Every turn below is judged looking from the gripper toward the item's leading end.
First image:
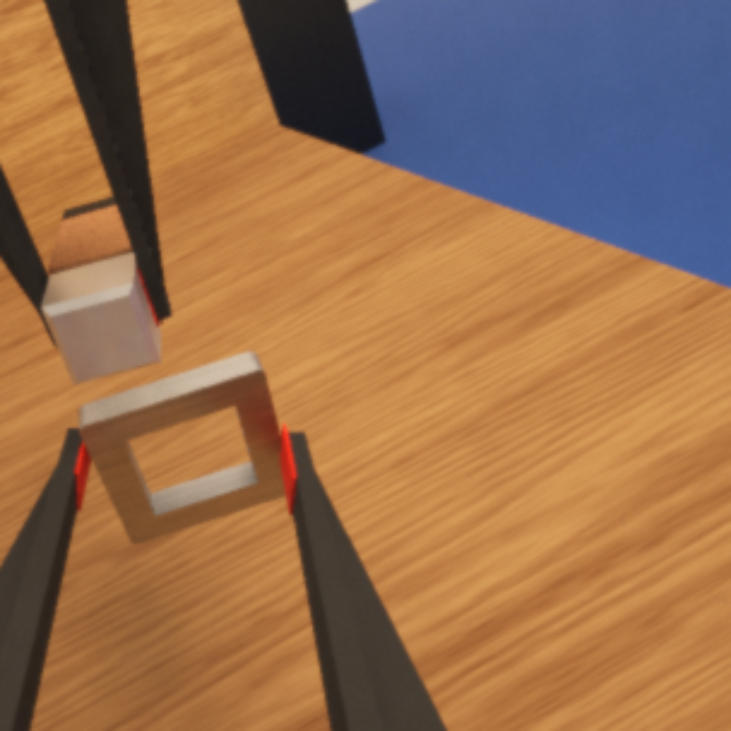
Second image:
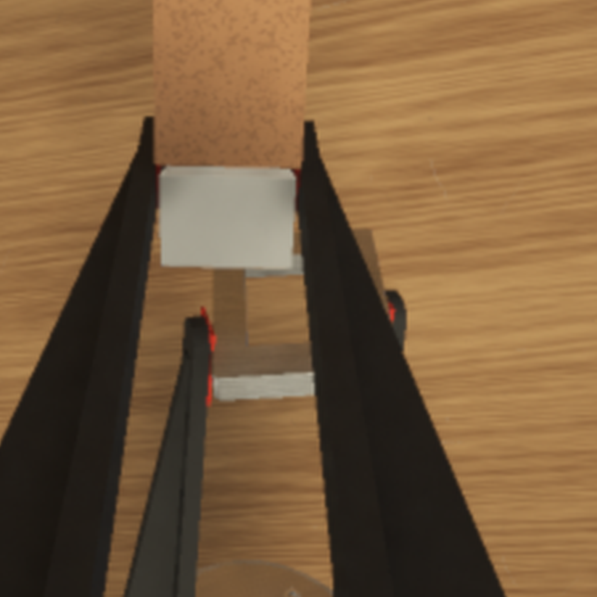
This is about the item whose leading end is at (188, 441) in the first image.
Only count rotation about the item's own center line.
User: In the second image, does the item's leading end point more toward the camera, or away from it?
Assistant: toward
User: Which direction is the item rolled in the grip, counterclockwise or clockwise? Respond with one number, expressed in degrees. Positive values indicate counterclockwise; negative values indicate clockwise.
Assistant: 15
